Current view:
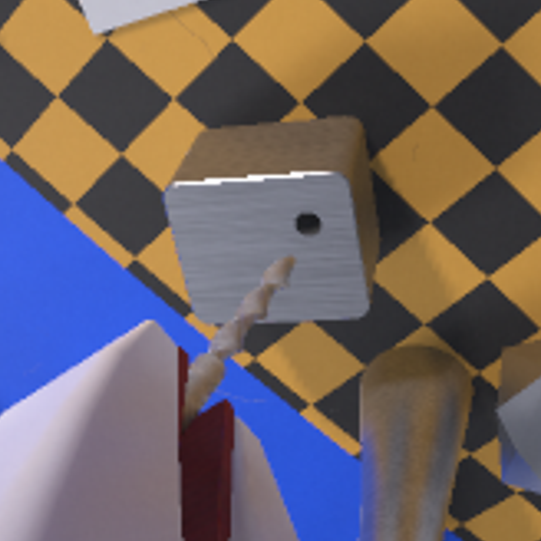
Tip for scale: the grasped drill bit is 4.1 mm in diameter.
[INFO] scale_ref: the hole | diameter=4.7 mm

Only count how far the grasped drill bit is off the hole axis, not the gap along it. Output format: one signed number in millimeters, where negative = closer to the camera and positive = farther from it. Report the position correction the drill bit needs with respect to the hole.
3.5

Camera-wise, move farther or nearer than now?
Farther

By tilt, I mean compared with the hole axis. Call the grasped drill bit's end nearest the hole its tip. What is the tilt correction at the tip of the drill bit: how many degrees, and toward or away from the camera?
8° toward the camera

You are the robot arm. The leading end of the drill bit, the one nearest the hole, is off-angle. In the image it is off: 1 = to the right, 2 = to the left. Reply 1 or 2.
1

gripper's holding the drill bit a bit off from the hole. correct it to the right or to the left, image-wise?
to the right

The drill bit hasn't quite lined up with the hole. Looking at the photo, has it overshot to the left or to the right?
It has overshot to the left.

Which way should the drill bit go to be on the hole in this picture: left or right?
right
